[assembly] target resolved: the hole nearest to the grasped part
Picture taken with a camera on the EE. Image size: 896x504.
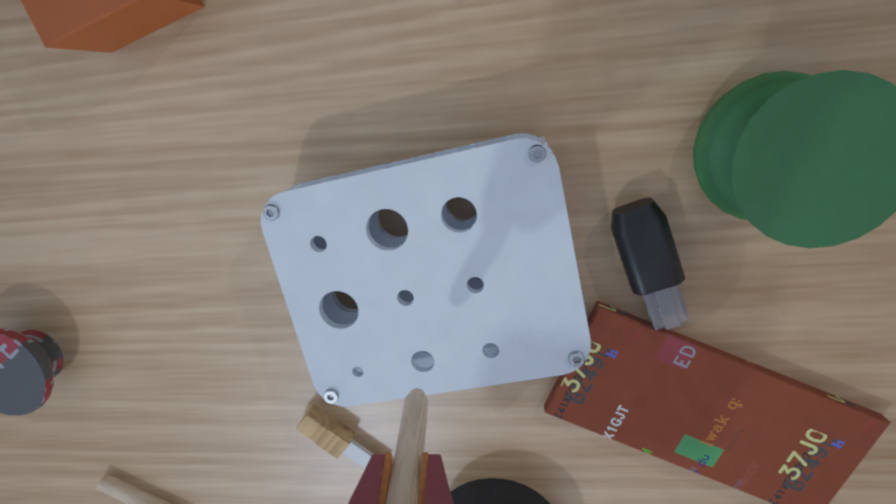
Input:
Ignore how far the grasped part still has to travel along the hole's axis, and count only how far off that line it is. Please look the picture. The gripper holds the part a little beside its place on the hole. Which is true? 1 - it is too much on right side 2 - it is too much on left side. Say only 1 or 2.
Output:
1

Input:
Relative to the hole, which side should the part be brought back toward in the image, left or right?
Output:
Left

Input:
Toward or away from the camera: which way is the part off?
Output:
Toward the camera

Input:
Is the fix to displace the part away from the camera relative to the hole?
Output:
Yes

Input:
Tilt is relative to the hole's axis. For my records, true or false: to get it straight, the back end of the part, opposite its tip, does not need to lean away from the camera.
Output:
False

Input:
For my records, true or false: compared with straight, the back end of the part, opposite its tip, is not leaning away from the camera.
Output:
True

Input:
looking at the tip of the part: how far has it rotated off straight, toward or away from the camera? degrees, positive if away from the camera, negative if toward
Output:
+2°

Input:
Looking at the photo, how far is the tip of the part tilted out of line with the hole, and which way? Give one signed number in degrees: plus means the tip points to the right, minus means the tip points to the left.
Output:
-5°

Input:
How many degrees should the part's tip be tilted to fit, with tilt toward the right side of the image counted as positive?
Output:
5°

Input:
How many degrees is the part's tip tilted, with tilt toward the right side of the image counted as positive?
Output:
-5°
